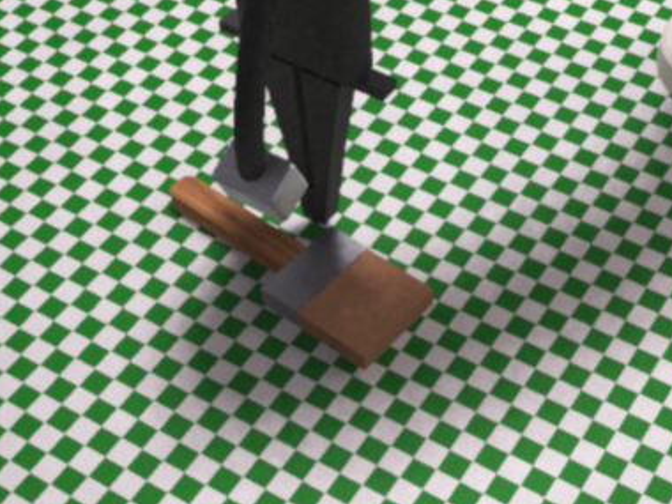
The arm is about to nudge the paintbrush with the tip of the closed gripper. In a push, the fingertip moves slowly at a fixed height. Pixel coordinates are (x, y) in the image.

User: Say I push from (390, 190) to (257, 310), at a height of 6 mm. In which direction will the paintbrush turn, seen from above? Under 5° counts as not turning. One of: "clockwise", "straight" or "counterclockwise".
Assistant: counterclockwise
